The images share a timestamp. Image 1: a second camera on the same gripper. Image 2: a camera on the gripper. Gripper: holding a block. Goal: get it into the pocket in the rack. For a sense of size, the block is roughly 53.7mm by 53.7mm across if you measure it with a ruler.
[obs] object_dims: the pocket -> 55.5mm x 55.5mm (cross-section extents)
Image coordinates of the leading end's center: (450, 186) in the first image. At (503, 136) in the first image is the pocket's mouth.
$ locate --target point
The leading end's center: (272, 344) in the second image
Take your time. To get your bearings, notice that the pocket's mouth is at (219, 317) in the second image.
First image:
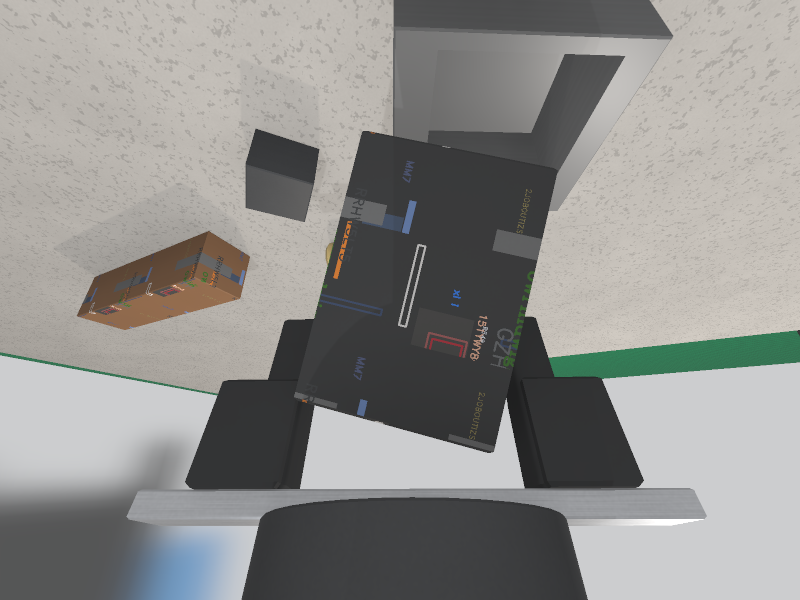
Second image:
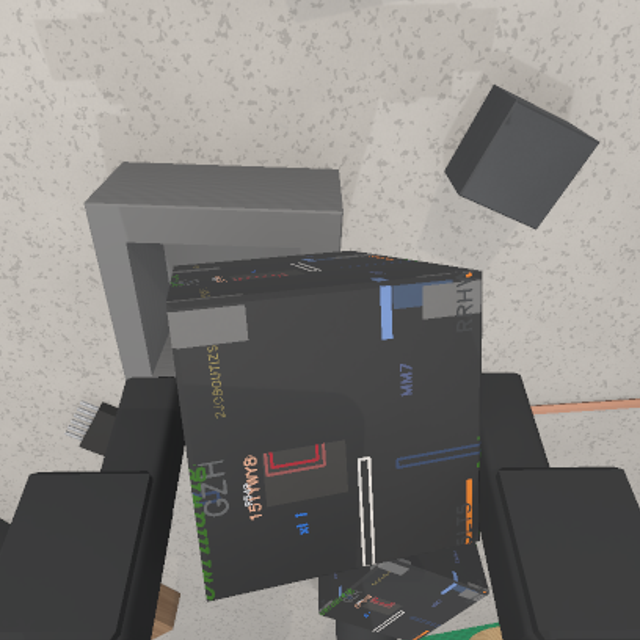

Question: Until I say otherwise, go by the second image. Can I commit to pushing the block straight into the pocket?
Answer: No. Tilt the block's back end 8 degrees left and 26 degrees away from the camera, pivoting on its leading end. Roll it 3 degrees clockwise, as seen from its back end. Move the block 0.0188 m left and 0.0085 m away from the camera. Then slide it straight in.
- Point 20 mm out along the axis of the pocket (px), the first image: (511, 176)
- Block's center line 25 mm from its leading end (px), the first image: (434, 255)
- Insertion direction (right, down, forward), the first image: [0.00, -0.90, 0.44]
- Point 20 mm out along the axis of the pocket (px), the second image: (210, 352)
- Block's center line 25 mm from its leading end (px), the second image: (288, 364)
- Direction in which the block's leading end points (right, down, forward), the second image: [-0.23, -0.22, 0.95]
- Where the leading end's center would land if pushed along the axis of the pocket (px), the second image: (276, 308)
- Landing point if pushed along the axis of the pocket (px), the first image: (447, 145)
